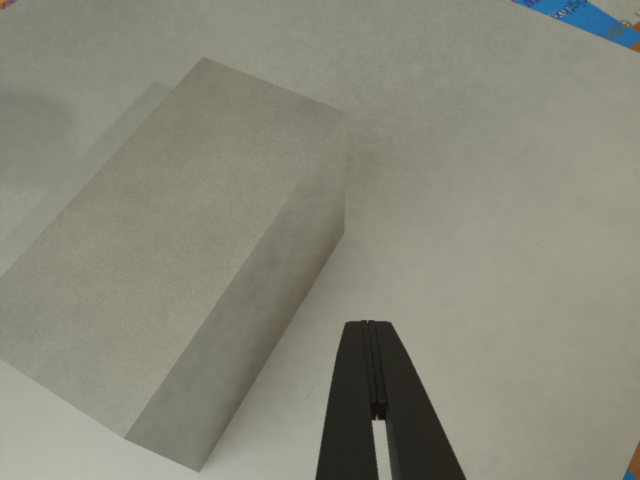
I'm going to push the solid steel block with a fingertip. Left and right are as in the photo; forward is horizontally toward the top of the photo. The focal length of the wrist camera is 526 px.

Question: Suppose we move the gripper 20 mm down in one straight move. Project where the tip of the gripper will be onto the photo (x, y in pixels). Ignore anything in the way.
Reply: (364, 349)

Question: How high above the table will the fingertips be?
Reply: 48 mm

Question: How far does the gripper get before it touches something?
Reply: All the way

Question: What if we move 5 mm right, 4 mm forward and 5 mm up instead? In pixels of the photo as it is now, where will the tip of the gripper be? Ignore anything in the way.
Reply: (384, 308)

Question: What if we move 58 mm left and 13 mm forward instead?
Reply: (182, 290)

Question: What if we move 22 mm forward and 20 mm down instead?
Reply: (361, 288)

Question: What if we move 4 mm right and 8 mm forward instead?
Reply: (379, 303)

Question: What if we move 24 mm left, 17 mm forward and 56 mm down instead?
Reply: (299, 336)

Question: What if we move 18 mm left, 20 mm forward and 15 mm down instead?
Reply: (311, 288)

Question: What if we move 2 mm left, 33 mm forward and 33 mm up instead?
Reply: (359, 176)

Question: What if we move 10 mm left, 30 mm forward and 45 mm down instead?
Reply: (332, 296)
